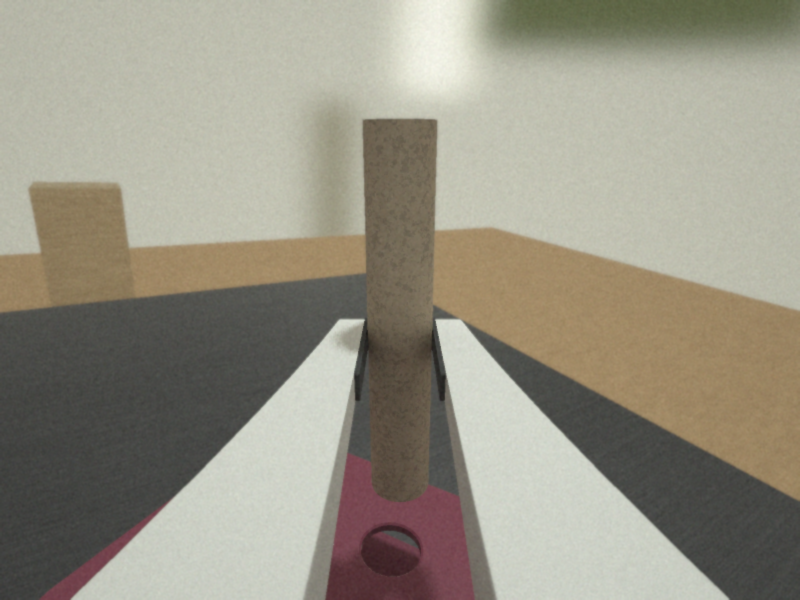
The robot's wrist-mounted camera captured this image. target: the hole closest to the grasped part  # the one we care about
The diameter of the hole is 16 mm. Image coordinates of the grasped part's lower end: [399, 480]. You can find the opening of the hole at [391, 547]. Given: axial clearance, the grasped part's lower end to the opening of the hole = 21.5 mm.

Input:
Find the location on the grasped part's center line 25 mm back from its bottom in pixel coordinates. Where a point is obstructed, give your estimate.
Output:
[399, 393]
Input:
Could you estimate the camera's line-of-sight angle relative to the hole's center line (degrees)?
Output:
42
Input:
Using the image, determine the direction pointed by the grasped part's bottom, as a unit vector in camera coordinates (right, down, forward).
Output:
[0.00, 0.94, 0.34]
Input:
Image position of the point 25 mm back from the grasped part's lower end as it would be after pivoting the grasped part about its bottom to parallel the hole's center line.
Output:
[407, 393]
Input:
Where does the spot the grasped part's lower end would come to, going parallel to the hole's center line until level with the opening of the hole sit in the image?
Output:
[394, 546]
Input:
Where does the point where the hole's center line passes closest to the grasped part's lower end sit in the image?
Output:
[396, 481]
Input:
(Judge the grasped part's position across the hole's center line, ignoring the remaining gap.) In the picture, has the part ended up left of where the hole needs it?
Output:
No
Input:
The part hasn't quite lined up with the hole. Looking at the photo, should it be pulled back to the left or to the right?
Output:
It should be pulled back to the left.
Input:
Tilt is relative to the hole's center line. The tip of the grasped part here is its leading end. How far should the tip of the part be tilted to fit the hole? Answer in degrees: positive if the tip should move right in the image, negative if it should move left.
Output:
-4°
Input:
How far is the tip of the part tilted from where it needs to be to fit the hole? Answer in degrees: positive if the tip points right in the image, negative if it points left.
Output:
+4°
